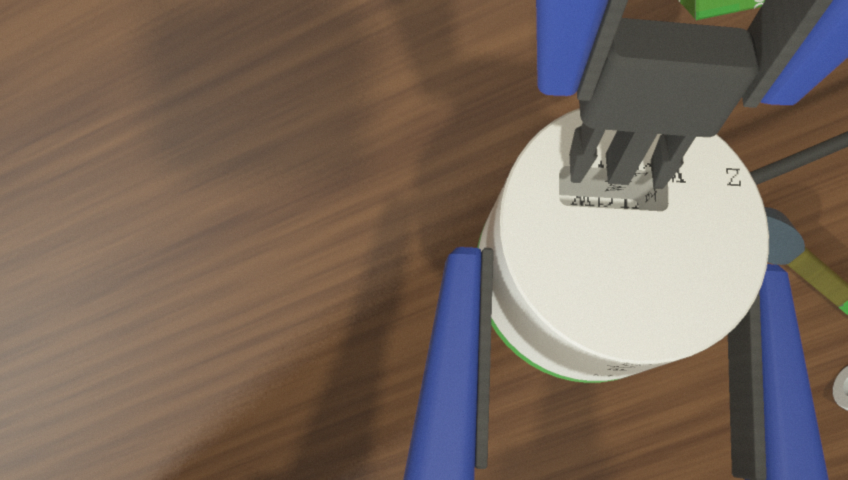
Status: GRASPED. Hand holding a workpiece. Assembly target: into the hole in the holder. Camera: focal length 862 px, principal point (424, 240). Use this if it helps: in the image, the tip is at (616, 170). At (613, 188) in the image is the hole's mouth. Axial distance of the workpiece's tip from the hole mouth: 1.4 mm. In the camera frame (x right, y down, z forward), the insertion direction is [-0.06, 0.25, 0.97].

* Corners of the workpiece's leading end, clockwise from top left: (569, 152), (660, 159), (663, 189), (570, 182)
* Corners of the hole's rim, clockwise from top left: (559, 165), (667, 171), (669, 211), (559, 205)
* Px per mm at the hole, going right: 5.4
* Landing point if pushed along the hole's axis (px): (613, 173)
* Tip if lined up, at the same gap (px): (616, 186)
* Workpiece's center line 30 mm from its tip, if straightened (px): (671, 105)

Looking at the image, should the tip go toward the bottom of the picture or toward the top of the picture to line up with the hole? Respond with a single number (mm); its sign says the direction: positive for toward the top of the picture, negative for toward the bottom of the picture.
-2.9

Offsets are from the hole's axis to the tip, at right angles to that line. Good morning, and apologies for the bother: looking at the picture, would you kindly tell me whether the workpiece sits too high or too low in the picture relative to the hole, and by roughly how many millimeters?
Too high, by 2.9 mm

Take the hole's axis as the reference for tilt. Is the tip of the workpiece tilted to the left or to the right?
The tip is tilted to the left.

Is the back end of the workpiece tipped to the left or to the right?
right

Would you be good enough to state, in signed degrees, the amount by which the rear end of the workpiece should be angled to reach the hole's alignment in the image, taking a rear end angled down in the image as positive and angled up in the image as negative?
+14°

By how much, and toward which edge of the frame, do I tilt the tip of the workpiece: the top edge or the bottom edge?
14° toward the top edge

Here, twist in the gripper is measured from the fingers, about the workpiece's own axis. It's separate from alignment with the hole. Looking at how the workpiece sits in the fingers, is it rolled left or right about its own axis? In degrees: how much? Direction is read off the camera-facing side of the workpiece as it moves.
0°

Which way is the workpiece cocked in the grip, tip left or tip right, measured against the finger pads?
Left

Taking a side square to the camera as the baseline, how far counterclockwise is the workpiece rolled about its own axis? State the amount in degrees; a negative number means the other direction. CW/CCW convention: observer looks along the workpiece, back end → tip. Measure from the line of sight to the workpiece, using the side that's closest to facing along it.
+27

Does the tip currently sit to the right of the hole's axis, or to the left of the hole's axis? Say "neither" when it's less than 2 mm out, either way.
neither
